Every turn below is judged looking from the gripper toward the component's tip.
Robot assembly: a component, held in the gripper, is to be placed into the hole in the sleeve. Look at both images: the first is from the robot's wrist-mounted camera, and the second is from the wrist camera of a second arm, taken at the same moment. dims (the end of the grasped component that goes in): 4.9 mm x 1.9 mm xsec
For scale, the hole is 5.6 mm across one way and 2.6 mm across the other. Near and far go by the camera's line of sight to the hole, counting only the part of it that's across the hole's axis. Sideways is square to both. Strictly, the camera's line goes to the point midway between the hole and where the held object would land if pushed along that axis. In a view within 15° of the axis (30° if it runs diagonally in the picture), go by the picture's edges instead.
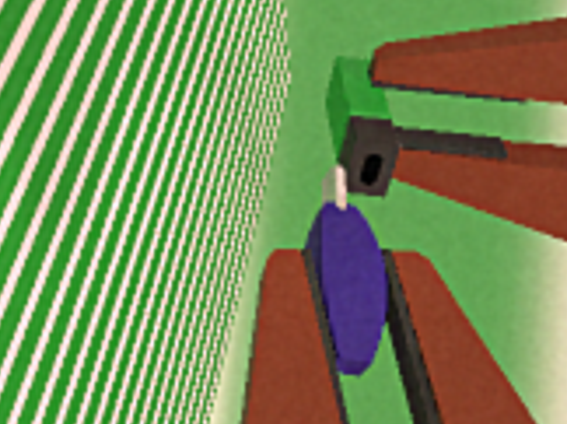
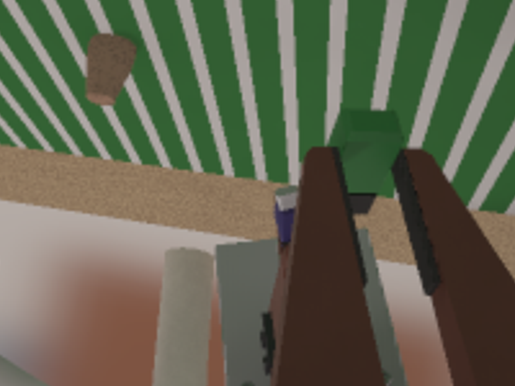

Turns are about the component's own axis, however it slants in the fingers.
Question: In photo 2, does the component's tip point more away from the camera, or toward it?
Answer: Toward
